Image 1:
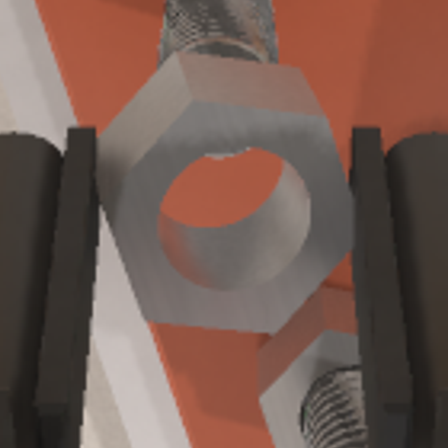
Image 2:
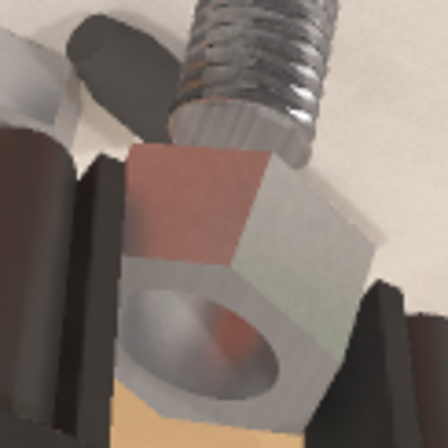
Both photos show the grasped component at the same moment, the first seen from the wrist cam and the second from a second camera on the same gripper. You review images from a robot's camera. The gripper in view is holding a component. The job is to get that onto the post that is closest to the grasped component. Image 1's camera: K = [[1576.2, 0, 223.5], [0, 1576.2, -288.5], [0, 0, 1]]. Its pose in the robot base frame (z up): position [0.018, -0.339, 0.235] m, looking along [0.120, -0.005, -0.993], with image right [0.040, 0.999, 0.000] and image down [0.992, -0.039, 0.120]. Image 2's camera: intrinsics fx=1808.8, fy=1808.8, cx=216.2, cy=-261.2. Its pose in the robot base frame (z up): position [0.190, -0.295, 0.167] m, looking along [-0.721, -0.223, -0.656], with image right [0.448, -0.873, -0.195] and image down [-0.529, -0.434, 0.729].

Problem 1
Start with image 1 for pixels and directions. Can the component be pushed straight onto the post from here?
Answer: Not yet. Tilt the component's rear end 10° left and 4° closer to the camera, pivoting on its leading end. Move the component 2.5 mm closer to the camera. Then guide it straight on.
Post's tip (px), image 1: [217, 99]
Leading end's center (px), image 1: [213, 161]
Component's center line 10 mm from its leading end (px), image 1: [234, 218]
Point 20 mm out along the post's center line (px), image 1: [216, 191]
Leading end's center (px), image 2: [237, 230]
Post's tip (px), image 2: [238, 144]
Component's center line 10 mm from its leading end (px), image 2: [195, 343]
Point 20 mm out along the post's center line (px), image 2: [186, 389]
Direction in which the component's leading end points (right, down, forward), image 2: [0.31, -0.60, 0.74]
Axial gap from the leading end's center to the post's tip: 8.2 mm
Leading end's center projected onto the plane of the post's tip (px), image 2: [257, 135]
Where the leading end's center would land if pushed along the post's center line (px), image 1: [214, 125]
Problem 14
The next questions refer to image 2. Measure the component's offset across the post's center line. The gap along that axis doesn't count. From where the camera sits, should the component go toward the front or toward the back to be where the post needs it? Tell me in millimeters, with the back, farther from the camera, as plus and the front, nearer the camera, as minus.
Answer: +2.1 mm
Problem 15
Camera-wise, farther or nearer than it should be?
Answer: Nearer
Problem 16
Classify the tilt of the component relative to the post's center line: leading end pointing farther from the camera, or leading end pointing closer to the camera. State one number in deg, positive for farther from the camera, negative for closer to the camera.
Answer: +8
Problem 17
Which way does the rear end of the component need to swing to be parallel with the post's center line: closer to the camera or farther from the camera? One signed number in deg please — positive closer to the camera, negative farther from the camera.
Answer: -8
